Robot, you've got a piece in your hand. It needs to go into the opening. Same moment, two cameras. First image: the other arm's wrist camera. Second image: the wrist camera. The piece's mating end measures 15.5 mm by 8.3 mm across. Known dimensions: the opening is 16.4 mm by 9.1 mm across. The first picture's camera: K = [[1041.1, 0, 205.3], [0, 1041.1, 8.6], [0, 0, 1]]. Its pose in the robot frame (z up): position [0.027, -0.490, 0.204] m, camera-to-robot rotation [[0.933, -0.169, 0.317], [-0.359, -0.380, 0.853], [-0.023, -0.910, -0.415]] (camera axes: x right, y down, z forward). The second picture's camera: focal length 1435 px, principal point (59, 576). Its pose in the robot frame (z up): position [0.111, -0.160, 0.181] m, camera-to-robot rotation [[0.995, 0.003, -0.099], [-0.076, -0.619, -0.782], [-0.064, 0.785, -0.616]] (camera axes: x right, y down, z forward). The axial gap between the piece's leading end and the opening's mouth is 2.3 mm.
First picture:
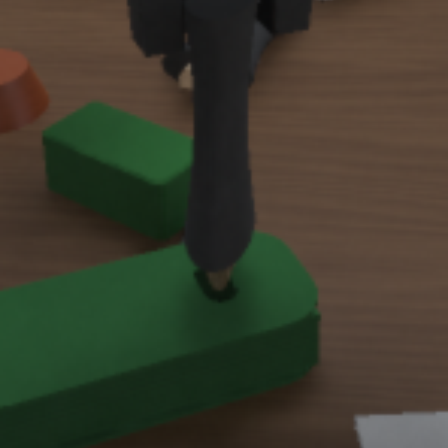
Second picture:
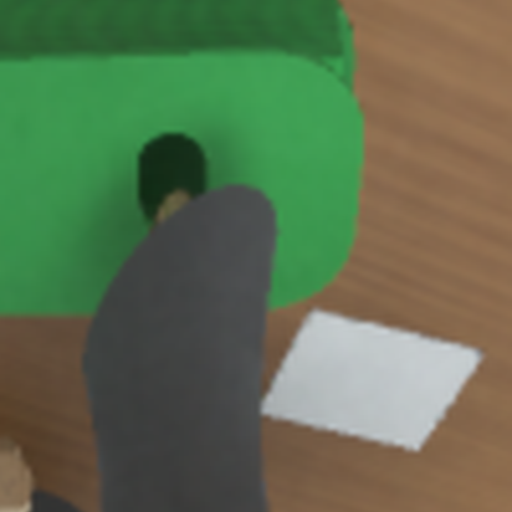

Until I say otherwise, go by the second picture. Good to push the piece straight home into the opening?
Not yet. Turn the piece 28° counterclockwise, as seen from its rear end. Move the piece 3 mm closer to the camera. Then slide it straight in.
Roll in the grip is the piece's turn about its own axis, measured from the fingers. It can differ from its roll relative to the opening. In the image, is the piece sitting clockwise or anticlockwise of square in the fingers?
clockwise
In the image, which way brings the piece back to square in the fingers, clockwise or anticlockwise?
anticlockwise
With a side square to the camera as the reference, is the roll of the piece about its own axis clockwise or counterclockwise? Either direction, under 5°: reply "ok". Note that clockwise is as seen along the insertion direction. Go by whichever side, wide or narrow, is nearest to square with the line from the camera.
Clockwise
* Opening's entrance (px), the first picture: (215, 282)
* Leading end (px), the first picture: (219, 281)
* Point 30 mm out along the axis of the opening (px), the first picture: (213, 189)
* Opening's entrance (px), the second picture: (172, 185)
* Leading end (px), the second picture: (173, 212)
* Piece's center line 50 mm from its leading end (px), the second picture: (178, 491)
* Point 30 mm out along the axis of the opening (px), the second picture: (168, 338)
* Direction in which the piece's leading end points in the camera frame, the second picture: [0.04, -0.79, 0.62]
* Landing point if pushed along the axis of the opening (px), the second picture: (174, 202)
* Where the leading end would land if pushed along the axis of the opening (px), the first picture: (219, 288)
